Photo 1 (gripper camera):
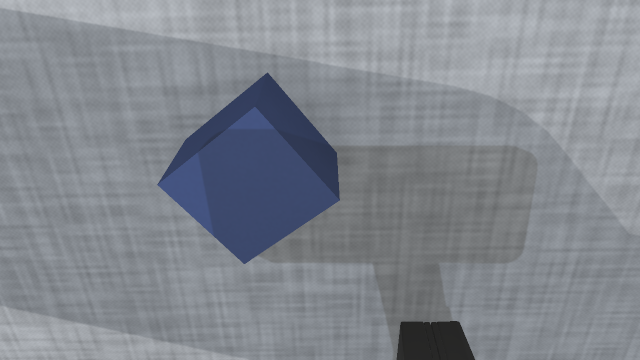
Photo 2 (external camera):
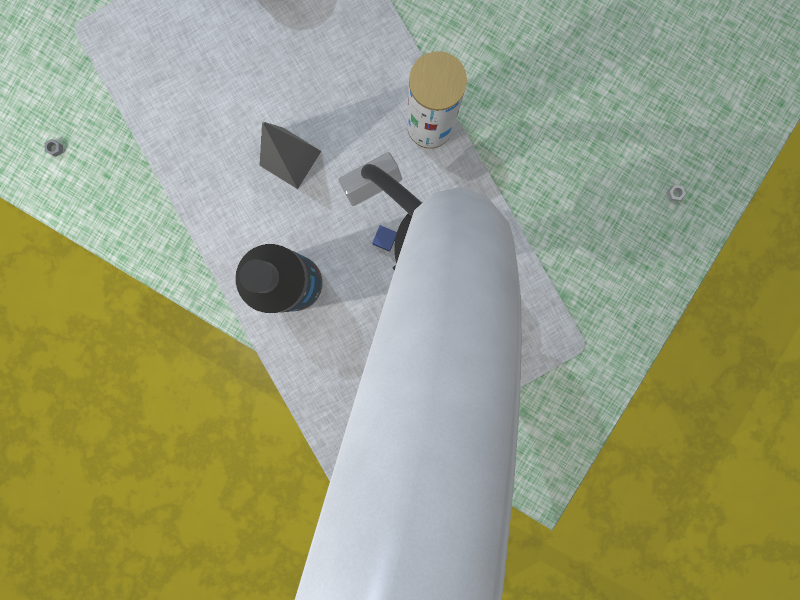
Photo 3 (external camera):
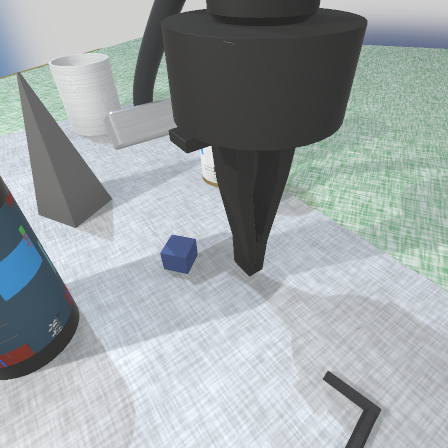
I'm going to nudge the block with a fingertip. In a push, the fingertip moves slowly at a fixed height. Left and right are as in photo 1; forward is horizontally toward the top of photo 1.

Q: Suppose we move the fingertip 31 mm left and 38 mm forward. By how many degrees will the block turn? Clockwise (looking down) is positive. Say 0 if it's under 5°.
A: 0
